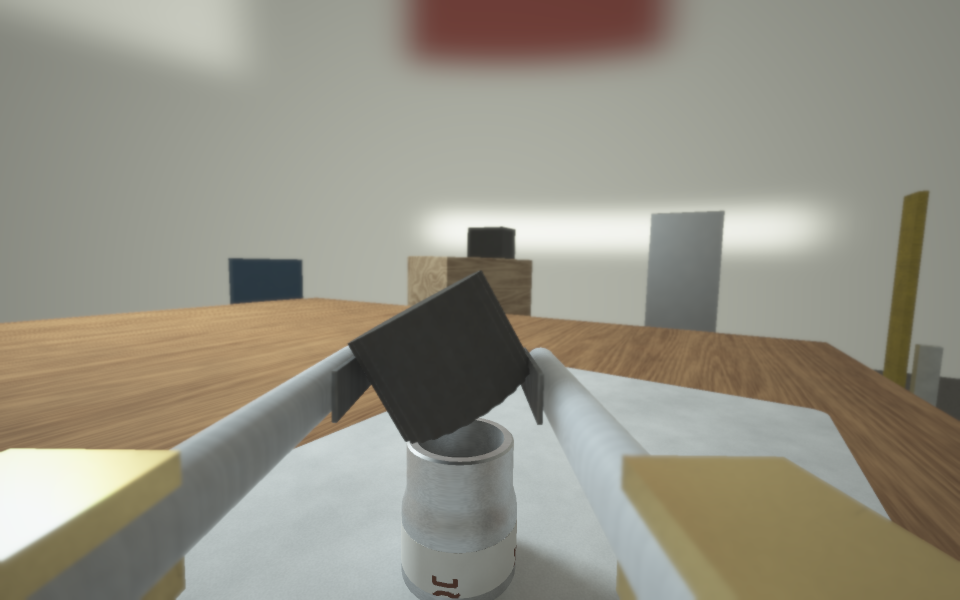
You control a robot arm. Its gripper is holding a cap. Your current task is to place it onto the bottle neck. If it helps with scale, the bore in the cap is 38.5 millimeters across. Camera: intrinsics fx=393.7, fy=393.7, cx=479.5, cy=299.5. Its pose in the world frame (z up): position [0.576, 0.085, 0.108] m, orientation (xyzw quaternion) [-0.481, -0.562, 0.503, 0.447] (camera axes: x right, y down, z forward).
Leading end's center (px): (467, 396)
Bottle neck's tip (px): (460, 436)
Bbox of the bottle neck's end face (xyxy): [409, 416, 511, 461]
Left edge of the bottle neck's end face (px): (409, 435)
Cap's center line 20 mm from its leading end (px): (434, 338)
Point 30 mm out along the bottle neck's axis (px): (461, 352)
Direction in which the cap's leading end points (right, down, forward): [0.48, 0.87, 0.09]
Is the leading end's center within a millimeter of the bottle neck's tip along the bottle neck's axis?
No
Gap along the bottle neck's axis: 21 mm
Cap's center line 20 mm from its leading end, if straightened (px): (468, 330)
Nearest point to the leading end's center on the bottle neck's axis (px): (461, 377)
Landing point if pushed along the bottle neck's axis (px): (466, 464)
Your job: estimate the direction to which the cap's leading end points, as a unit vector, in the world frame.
[-0.07, 0.49, -0.87]
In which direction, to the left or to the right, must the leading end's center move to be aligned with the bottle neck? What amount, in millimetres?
Left, 2 mm
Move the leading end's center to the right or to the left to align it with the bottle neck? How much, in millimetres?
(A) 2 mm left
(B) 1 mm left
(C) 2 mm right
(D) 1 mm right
A
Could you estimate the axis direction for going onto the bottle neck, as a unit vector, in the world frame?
[0.00, 0.00, -1.00]
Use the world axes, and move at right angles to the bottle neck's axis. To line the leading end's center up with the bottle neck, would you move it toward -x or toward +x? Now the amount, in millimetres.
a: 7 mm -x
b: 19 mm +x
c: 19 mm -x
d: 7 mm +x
c
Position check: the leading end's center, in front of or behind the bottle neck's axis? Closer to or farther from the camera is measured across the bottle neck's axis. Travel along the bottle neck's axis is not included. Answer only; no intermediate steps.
In front
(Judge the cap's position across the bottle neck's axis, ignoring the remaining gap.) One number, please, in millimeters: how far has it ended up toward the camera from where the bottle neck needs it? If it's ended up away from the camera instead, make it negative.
+20 mm
